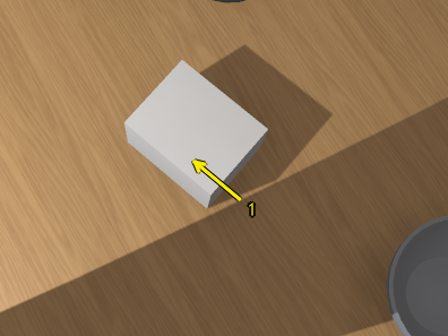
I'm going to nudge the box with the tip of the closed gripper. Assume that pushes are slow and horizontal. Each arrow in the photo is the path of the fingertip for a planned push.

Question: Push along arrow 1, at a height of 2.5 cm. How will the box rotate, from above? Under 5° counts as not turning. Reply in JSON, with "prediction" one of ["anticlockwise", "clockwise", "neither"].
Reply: {"prediction": "clockwise"}
